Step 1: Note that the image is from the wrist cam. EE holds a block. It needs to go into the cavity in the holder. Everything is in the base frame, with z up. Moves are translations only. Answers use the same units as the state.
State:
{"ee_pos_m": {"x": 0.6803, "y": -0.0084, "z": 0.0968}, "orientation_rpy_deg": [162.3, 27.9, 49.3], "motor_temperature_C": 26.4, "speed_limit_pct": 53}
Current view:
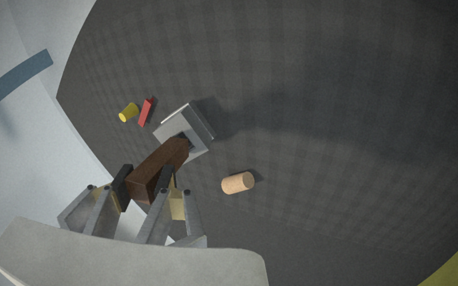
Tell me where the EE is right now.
{"x": 0.6803, "y": -0.0084, "z": 0.0968}
